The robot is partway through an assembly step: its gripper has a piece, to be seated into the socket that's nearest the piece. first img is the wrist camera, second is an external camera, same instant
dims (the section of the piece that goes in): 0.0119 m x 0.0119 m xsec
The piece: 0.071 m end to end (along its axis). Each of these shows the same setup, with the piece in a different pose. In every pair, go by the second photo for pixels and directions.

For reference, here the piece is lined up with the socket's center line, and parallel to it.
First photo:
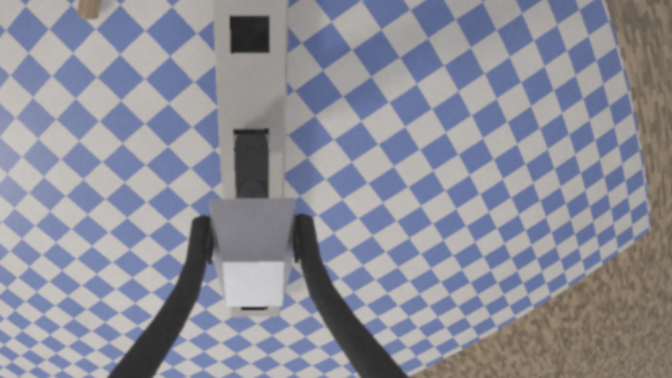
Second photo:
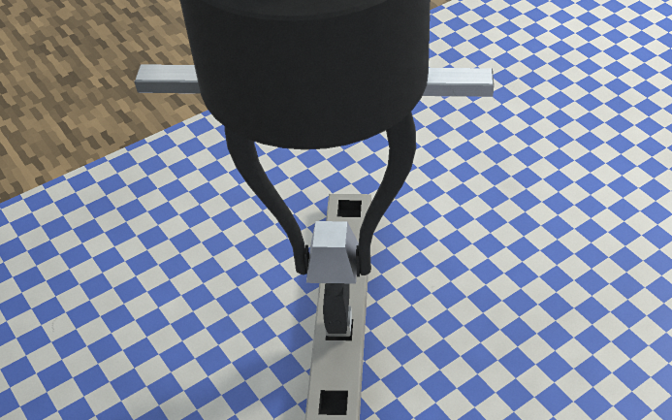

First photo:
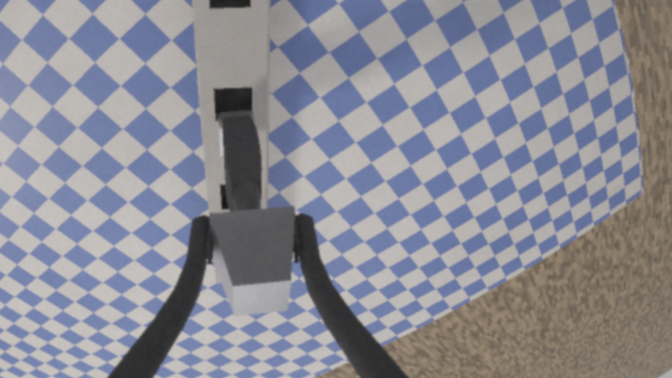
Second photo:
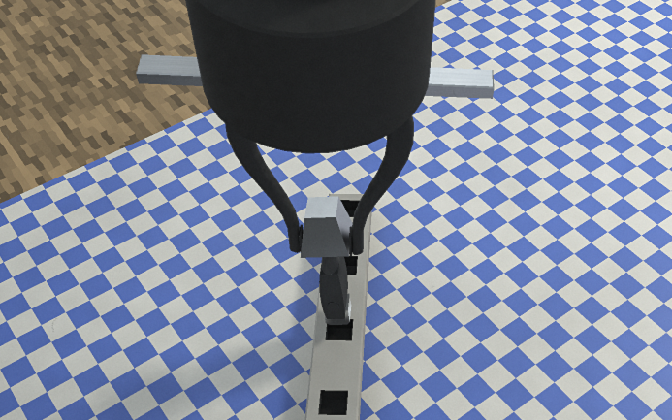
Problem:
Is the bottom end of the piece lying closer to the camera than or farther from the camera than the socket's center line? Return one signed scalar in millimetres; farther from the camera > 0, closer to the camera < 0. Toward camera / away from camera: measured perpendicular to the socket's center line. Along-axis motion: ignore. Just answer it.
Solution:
6.1
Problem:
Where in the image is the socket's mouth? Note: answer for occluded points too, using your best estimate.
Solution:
(339, 329)
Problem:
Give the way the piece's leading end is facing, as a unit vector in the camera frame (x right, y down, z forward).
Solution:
[0.06, 0.76, 0.64]

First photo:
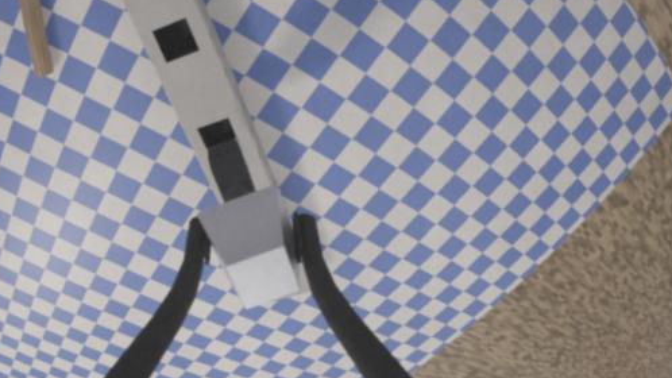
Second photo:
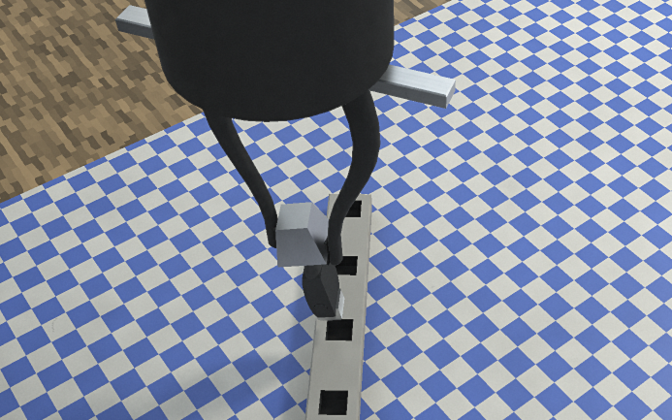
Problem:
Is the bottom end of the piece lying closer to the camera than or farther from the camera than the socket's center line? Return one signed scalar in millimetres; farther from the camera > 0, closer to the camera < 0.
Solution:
2.8
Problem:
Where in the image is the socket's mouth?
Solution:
(339, 329)
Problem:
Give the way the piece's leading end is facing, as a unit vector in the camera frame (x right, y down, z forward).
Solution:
[0.17, 0.66, 0.74]

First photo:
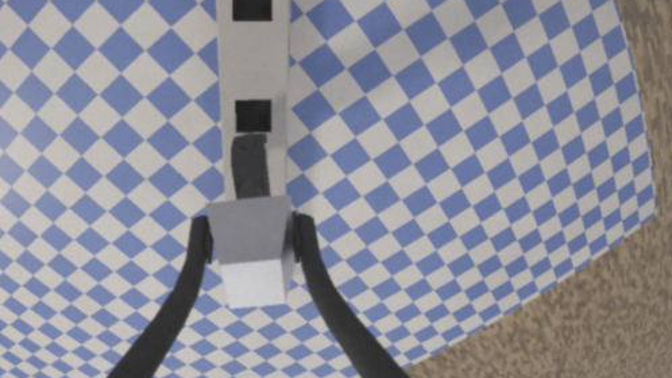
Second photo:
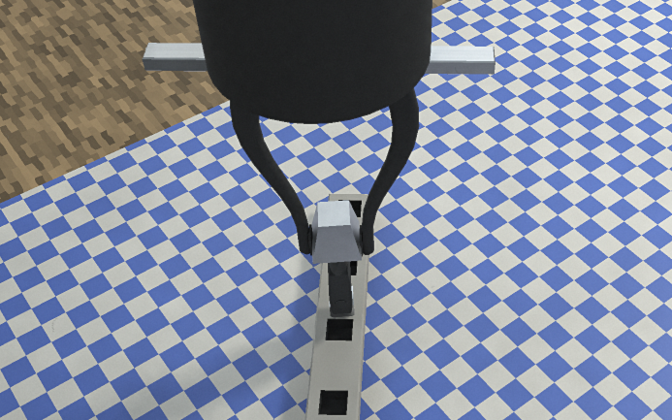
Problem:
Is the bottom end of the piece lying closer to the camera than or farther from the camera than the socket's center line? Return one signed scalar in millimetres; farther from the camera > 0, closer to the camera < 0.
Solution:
10.3
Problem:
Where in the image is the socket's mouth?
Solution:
(339, 329)
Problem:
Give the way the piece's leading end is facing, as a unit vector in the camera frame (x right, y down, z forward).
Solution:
[0.00, 0.67, 0.75]

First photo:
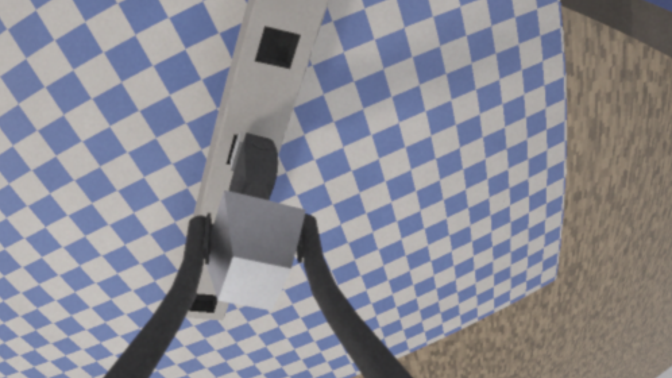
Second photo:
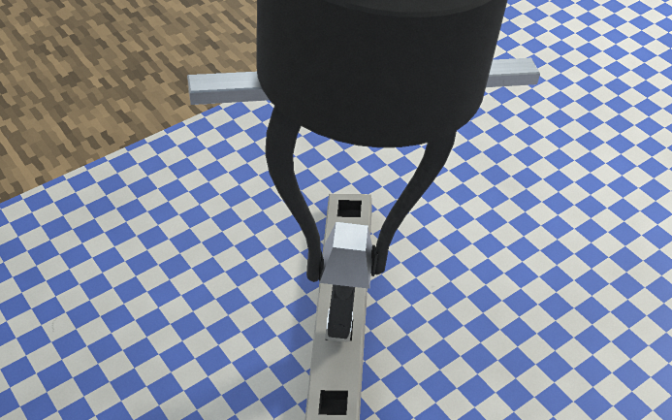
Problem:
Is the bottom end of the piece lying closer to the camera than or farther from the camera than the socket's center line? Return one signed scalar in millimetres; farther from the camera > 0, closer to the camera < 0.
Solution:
-4.2
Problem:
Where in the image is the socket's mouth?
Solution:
(339, 329)
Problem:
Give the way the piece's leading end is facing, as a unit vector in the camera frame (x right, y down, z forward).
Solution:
[-0.13, 0.68, 0.72]
